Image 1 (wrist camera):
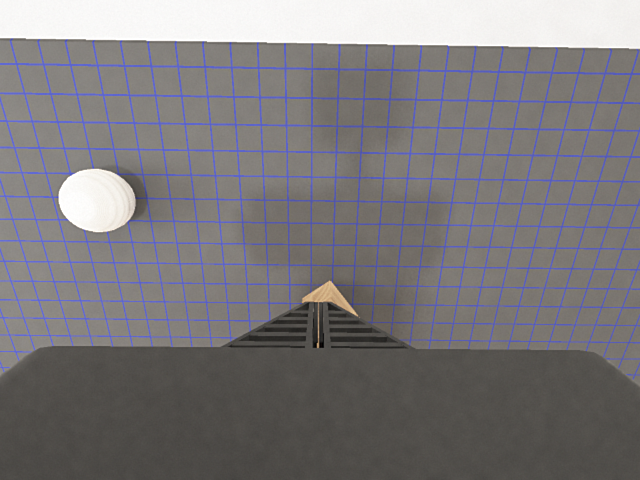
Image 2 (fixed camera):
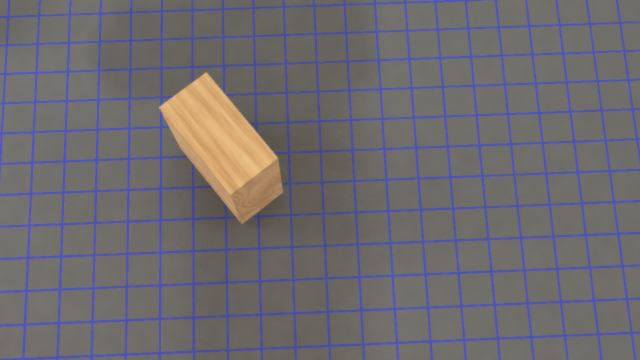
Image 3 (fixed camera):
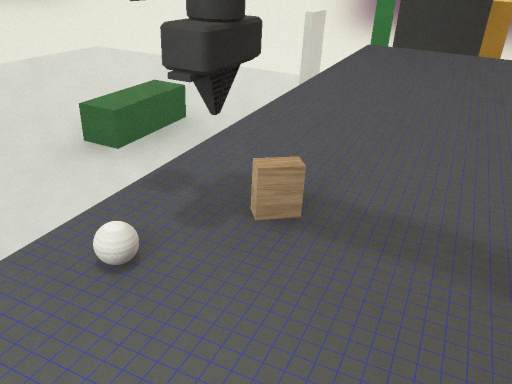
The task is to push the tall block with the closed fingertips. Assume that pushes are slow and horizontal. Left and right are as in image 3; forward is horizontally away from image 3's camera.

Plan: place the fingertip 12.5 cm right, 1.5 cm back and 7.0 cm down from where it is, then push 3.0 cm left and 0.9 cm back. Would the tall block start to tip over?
No.
